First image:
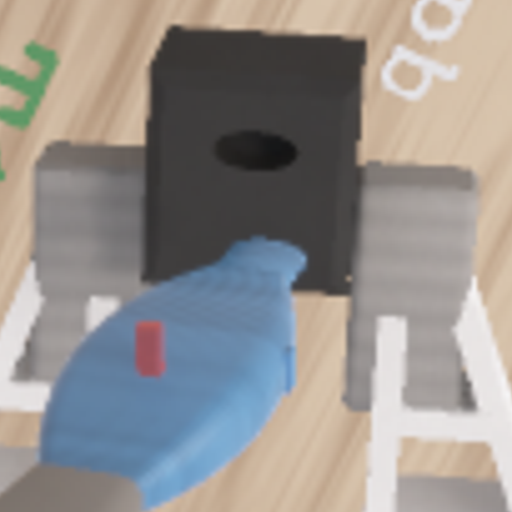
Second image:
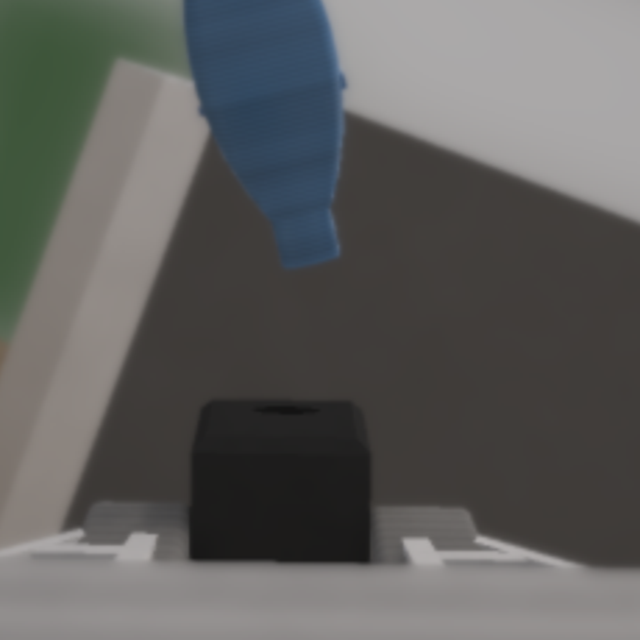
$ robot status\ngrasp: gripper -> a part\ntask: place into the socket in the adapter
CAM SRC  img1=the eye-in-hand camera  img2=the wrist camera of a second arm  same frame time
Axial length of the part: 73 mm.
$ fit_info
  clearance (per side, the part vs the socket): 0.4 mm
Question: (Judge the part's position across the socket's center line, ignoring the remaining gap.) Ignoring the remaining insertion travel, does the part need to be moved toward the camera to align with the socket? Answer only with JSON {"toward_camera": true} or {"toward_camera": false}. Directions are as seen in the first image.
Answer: {"toward_camera": true}
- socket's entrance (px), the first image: (255, 151)
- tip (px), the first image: (268, 254)
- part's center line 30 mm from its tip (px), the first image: (110, 464)
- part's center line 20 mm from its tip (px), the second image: (261, 52)
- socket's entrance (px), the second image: (285, 410)
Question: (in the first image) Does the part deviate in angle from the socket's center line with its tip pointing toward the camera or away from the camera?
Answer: toward
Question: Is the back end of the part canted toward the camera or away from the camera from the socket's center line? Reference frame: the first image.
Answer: away
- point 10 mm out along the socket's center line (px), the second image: (287, 305)
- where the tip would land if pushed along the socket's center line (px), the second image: (308, 419)
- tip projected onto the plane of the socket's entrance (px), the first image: (281, 196)
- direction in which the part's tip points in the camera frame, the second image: [0.22, 0.95, 0.21]
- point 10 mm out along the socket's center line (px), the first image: (245, 187)
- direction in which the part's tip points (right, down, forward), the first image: [0.31, -0.46, 0.83]
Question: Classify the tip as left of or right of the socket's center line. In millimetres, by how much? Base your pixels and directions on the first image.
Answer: right, 2.7 mm
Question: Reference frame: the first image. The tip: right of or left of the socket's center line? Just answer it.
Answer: right
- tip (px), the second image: (311, 261)
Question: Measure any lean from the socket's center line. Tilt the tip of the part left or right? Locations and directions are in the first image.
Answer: Left
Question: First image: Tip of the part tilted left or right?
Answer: Right
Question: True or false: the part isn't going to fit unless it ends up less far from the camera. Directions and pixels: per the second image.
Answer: False
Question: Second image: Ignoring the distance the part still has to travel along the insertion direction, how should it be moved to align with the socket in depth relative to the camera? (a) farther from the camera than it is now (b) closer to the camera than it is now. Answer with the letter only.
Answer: a
